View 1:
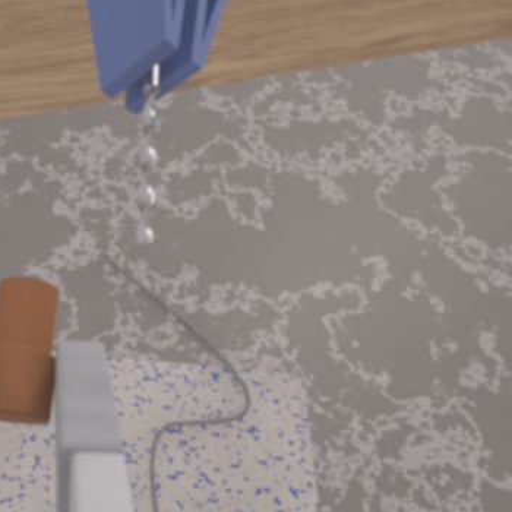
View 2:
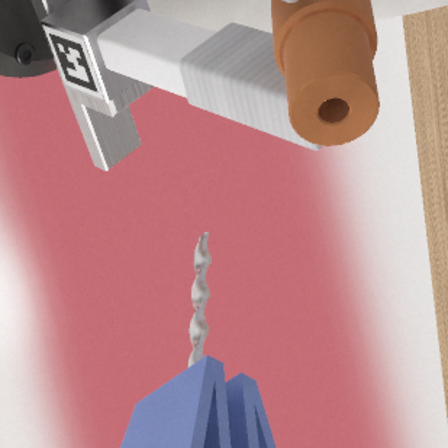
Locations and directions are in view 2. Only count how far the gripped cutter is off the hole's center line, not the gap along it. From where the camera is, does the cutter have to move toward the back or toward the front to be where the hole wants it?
front
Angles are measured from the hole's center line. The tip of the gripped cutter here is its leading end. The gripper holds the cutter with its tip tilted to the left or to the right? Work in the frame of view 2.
The tip is tilted to the right.
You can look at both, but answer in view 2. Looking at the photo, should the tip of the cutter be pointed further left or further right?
It should be pointed further left.
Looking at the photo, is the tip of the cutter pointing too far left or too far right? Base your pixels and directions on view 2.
It's pointing too far right.
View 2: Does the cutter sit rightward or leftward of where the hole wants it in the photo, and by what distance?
Leftward, 23 mm
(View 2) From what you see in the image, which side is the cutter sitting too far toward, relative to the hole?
The left
